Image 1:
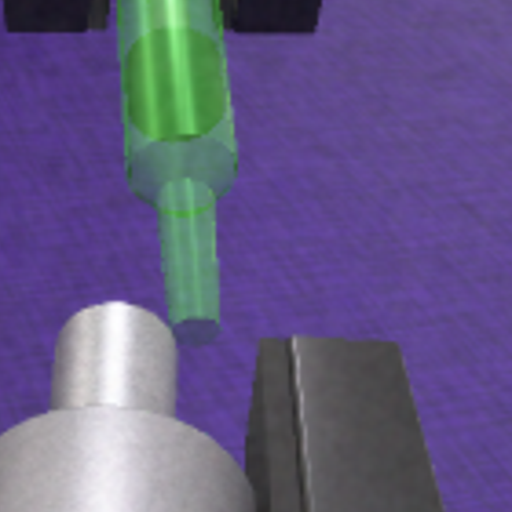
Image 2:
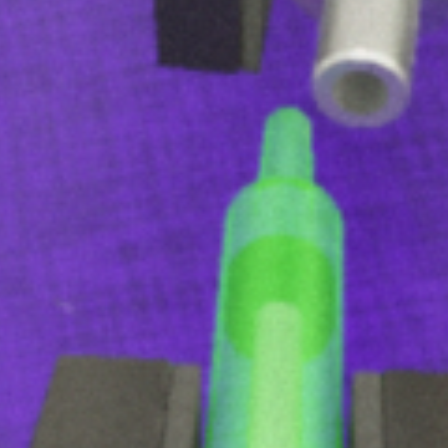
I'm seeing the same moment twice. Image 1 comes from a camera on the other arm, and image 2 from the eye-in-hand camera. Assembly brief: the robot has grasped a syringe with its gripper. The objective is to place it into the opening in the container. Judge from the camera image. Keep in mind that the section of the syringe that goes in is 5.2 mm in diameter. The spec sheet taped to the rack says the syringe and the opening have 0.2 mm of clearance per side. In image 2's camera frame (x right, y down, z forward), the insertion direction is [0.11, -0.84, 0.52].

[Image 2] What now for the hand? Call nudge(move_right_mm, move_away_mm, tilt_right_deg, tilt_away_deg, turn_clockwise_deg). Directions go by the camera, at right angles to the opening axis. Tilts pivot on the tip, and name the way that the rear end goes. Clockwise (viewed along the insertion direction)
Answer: nudge(6.4, -1.6, -4, 16, 0)
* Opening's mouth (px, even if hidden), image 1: [116, 348]
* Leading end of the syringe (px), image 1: [195, 332]
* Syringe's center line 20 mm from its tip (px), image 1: [180, 155]
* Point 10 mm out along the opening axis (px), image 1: [120, 276]
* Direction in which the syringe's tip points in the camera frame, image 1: [0.04, 0.84, -0.54]
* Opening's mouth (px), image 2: [360, 93]
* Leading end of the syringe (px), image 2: [288, 127]
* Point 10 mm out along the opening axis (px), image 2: [350, 168]
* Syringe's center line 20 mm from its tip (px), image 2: [282, 241]
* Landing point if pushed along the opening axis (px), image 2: [293, 96]
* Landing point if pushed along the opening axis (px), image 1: [196, 364]
